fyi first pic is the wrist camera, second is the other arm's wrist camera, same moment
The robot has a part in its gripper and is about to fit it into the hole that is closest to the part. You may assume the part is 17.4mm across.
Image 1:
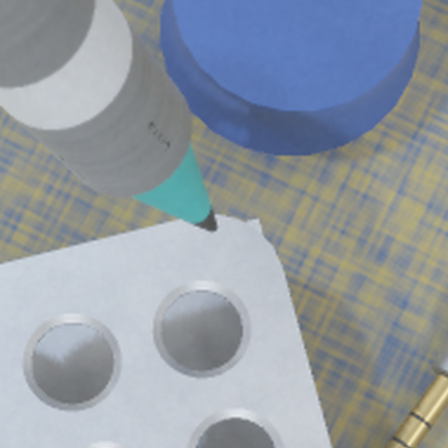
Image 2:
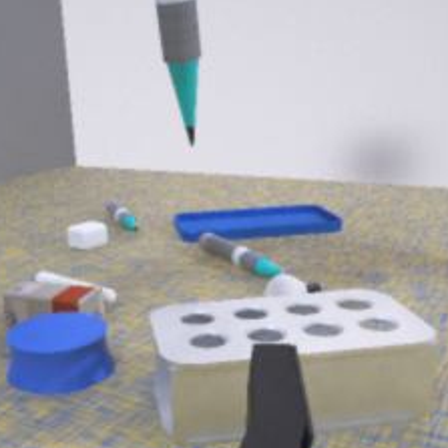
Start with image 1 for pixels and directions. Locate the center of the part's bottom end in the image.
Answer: (212, 227)
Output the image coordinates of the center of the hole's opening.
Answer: (201, 329)
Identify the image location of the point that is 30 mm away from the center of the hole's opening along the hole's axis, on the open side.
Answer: (203, 302)
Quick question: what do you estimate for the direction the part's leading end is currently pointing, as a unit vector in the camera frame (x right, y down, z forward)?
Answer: [0.28, 0.20, 0.94]
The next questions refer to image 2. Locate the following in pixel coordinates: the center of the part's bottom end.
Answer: (192, 145)
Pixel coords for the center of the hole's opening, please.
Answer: (197, 316)
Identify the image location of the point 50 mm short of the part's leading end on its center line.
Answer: (179, 36)
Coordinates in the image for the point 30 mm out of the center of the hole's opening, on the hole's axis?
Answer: (195, 263)
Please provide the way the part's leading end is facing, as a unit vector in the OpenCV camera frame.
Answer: [0.13, 0.78, 0.61]
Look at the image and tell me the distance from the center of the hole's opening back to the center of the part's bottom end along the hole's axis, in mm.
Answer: 89.8 mm
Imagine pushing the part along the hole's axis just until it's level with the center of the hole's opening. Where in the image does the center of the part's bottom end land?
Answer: (196, 316)
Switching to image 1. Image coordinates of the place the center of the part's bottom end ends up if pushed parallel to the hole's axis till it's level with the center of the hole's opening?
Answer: (205, 327)
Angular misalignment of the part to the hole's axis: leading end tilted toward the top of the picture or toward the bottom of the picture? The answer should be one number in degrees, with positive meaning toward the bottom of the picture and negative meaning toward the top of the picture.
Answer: 4
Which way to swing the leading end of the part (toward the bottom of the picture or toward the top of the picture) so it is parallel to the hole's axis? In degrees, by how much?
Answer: Up, 4°
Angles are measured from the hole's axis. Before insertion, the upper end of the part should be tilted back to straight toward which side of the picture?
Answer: Right
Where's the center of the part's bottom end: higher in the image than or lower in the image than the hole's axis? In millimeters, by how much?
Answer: Higher, 0.3 mm
